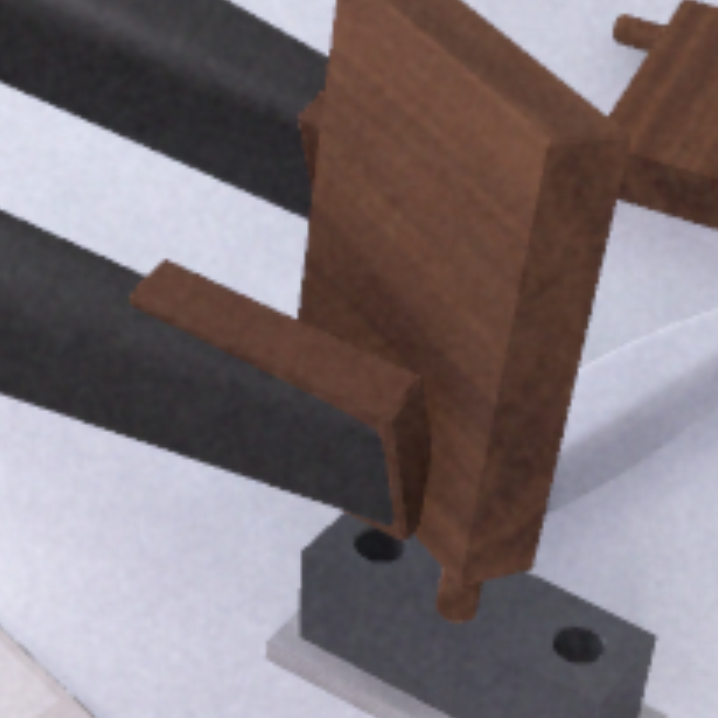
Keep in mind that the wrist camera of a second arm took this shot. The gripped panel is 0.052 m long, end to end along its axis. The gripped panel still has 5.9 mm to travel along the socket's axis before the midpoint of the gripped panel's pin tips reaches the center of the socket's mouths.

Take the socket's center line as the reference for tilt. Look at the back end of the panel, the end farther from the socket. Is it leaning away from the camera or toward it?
Away

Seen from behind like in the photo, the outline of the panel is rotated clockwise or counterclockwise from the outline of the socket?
clockwise

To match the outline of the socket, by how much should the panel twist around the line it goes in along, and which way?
Anticlockwise, 28°.

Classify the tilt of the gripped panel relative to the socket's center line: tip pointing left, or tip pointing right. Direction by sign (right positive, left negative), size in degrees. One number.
-4

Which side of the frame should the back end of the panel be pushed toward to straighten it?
Left

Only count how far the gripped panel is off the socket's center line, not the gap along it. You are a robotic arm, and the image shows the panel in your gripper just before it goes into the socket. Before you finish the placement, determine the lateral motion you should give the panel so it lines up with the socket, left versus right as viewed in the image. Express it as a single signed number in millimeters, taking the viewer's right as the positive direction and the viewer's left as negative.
+9.0 mm

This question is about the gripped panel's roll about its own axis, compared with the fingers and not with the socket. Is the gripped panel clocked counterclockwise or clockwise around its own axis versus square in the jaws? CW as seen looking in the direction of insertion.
Clockwise
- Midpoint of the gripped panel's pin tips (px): (394, 542)
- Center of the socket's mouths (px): (478, 593)
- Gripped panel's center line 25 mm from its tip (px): (431, 324)
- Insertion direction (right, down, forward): [-0.11, 0.68, 0.72]
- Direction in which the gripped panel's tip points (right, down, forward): [-0.18, 0.76, 0.63]
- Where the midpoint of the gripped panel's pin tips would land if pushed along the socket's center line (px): (390, 585)
